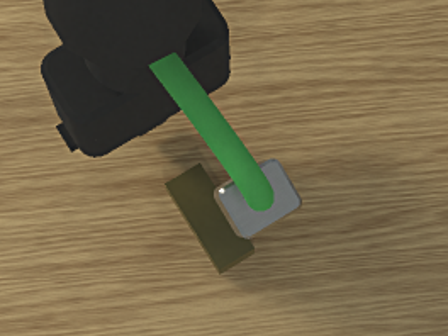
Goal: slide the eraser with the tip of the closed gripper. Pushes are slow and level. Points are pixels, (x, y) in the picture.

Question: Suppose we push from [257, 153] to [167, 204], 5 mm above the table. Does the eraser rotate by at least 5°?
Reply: Yes.
